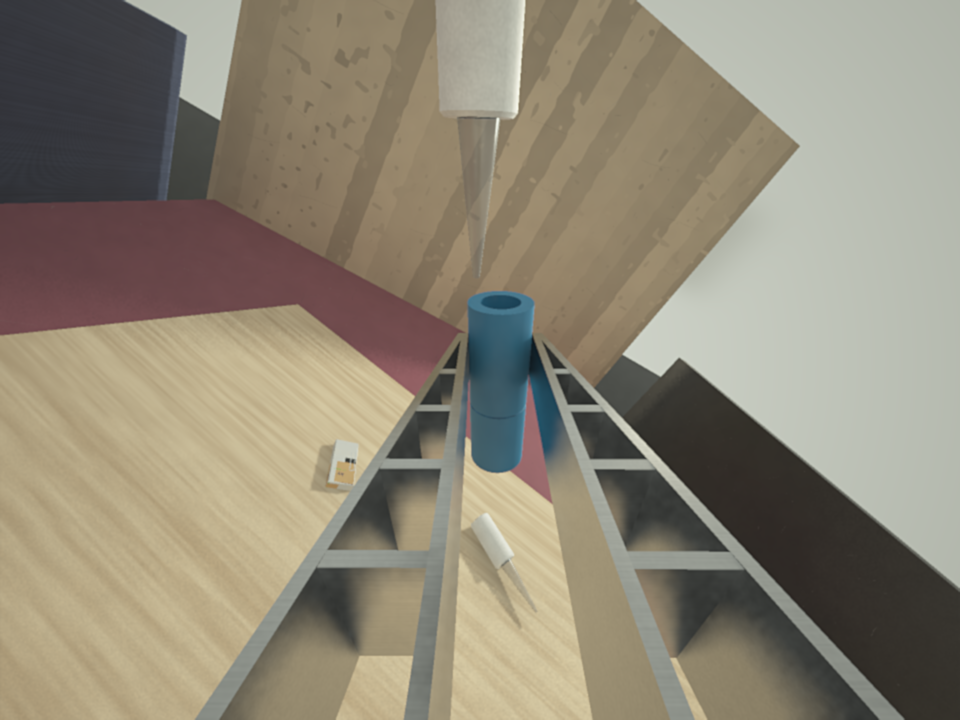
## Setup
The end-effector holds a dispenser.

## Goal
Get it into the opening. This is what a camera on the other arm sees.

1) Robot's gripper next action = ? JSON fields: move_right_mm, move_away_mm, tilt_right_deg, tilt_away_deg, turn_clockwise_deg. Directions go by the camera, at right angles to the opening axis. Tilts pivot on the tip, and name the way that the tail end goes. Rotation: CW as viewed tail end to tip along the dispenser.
{"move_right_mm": 8.0, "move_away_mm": 5.0, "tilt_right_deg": -1, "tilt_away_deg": 3, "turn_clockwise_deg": 0}
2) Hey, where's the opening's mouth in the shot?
(500, 301)
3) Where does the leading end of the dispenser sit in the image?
(476, 277)
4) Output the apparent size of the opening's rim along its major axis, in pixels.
41
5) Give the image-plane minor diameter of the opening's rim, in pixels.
15
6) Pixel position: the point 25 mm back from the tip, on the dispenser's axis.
(477, 186)
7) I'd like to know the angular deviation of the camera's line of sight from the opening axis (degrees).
70
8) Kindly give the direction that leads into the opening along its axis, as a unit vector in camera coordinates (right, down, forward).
[0.00, 0.86, 0.51]
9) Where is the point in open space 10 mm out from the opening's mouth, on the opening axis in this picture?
(501, 272)
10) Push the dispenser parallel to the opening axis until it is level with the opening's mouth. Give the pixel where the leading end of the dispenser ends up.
(476, 307)
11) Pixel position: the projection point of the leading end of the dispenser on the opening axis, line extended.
(501, 272)
